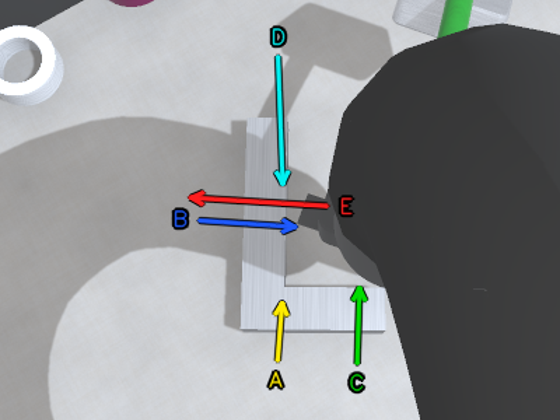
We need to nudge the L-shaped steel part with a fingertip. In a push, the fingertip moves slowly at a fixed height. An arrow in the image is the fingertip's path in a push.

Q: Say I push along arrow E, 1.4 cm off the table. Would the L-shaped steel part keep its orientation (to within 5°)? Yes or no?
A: No
